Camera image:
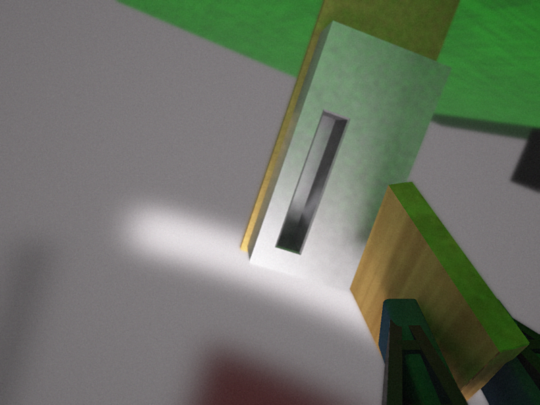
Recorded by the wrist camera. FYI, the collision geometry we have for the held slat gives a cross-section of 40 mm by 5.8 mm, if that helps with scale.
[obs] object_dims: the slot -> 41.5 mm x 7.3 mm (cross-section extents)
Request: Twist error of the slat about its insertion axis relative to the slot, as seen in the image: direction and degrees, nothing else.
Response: counterclockwise 21°
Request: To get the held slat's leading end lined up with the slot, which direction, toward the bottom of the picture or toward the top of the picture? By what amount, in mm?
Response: 11.0 mm up
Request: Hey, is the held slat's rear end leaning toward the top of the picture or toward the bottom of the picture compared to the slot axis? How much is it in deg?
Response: 34 degrees down
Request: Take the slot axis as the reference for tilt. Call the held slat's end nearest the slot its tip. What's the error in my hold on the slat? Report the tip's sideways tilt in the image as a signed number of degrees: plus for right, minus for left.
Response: -12°
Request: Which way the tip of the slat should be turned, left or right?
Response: It should be turned to the right.
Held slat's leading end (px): x=376, y=241
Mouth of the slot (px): x=311, y=184
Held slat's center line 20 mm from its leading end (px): x=416, y=311
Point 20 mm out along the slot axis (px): x=326, y=196
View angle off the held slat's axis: 59 degrees
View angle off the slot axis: 14 degrees
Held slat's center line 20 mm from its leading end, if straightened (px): x=409, y=268
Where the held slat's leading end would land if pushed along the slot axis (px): x=351, y=220
